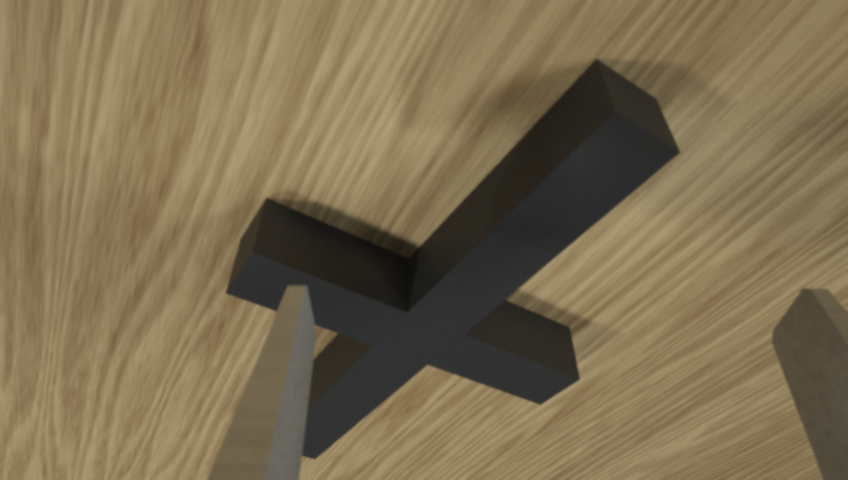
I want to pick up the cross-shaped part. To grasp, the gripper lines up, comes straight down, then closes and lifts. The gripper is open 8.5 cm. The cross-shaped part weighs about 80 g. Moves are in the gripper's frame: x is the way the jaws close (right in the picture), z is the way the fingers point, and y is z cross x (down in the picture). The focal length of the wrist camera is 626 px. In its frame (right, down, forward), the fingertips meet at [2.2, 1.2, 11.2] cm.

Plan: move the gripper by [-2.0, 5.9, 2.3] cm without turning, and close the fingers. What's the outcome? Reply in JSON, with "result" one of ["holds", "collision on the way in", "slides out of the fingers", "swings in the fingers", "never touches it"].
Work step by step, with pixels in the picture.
Open fingertips: [273, 373] and [587, 375]
Their height above the table: 2.8 cm
Way in: clear.
Between the pads: nothing. They close 0.9 cm short of it.
Answer: {"result": "never touches it"}

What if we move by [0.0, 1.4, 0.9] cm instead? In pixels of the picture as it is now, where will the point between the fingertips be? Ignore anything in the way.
[532, 316]

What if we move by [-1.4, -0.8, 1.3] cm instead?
[470, 227]
